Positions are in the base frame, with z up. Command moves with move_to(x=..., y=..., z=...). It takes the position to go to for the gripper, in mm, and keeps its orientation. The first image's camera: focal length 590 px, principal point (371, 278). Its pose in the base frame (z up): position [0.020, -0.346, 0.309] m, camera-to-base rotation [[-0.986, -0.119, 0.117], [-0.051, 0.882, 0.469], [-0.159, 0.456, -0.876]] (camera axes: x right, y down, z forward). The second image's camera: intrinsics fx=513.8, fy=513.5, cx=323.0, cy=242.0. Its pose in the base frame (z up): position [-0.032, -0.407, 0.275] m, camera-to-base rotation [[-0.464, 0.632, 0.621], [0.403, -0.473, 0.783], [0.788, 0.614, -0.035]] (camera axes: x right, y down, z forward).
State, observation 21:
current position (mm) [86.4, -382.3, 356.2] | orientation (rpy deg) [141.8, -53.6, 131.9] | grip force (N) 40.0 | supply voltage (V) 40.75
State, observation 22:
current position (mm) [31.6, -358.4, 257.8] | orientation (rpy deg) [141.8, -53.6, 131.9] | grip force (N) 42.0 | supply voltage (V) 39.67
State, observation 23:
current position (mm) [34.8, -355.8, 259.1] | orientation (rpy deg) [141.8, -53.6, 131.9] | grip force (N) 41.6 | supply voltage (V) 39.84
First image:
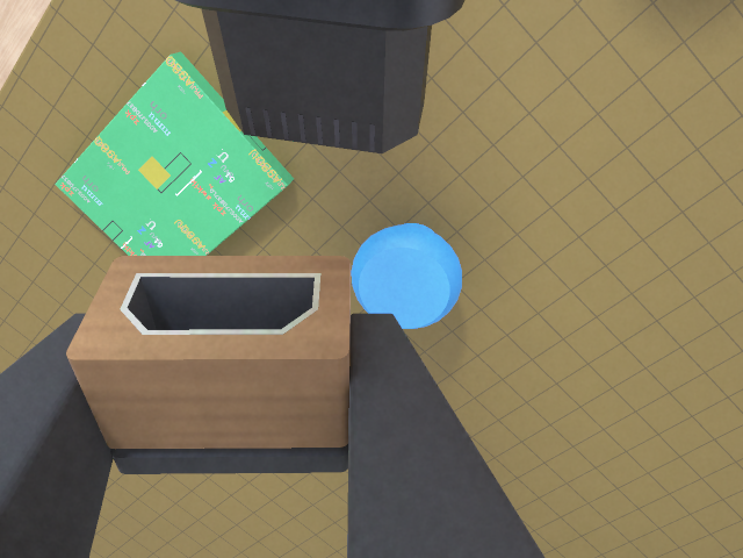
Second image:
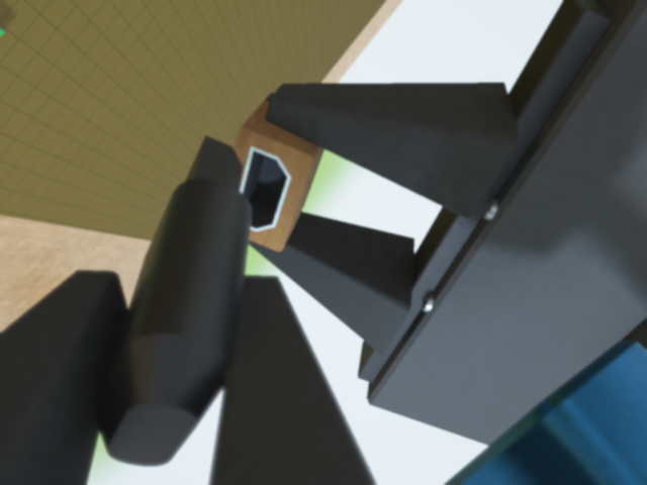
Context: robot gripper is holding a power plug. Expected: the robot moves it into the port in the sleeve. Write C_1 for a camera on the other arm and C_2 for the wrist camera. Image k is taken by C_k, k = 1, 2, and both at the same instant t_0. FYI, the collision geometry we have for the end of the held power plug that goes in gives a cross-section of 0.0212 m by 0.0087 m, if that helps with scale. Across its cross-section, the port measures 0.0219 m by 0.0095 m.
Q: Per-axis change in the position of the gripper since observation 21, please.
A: [-51.6, 26.5, -97.1]
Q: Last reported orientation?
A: [141.8, -53.6, 131.9]
